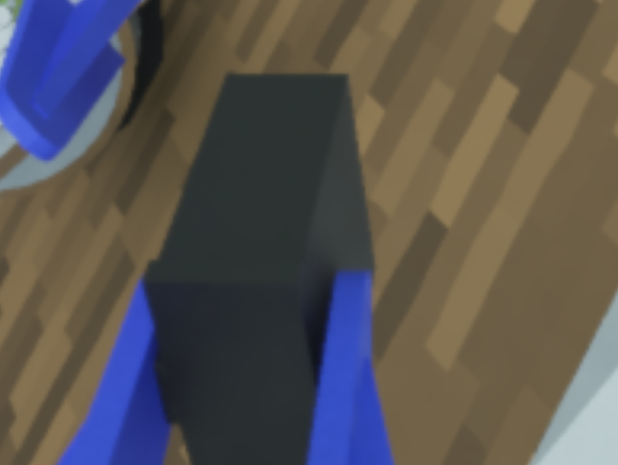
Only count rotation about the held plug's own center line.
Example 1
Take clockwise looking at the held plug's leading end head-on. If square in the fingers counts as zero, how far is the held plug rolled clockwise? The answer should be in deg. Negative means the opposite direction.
4
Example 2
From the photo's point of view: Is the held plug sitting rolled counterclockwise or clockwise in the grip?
Counterclockwise
